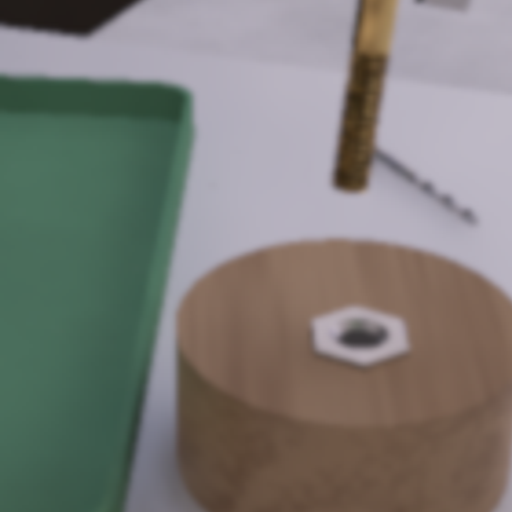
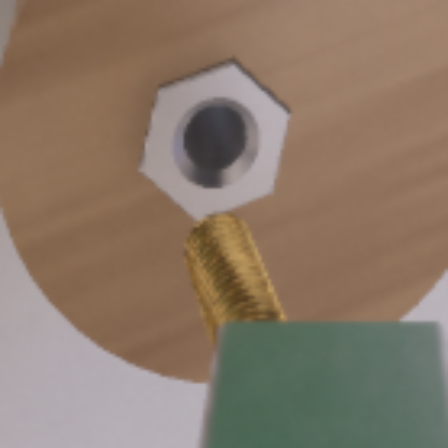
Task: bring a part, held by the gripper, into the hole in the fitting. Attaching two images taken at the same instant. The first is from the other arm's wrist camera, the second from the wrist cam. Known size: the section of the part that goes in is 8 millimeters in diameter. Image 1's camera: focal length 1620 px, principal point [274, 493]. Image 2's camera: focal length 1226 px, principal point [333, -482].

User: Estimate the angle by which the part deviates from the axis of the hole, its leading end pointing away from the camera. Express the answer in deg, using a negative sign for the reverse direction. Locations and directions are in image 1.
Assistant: -7
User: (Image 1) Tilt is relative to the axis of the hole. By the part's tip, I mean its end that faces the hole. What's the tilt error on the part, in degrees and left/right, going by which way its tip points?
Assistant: 5° left
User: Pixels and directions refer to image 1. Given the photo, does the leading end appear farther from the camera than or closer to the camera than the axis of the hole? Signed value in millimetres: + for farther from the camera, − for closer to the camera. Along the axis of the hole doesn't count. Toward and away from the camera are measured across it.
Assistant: -2
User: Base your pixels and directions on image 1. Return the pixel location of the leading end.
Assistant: [349, 187]
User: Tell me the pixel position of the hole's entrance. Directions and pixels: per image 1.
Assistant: [359, 333]
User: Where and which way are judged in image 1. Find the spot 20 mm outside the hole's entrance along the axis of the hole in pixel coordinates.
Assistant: [365, 250]
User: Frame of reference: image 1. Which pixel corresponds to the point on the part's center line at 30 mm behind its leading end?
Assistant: [372, 37]
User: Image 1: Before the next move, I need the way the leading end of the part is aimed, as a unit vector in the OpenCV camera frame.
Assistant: [-0.12, 0.85, 0.52]
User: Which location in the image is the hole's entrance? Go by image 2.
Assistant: [216, 142]
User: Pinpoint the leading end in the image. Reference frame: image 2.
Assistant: [216, 244]
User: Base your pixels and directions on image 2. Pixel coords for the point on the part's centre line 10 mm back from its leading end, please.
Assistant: [235, 296]
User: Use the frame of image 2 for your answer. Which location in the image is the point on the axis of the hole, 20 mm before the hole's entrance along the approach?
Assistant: [229, 211]
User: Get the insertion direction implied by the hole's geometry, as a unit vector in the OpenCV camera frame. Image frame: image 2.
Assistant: [-0.18, 0.06, 0.98]
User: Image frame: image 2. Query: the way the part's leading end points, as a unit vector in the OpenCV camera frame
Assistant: [-0.30, -0.01, 0.95]
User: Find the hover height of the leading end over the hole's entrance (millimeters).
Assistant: 35 mm
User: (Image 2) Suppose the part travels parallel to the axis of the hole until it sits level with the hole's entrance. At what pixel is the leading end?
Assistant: [196, 118]
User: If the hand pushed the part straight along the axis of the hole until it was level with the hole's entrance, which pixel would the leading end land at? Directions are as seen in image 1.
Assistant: [339, 337]
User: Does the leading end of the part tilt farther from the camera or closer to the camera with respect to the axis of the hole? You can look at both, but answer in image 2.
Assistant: Closer
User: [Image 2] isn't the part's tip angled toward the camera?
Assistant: yes
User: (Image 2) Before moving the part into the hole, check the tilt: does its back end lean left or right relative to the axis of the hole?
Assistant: Right
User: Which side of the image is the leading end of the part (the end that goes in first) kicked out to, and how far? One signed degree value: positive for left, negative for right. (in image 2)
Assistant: 7°
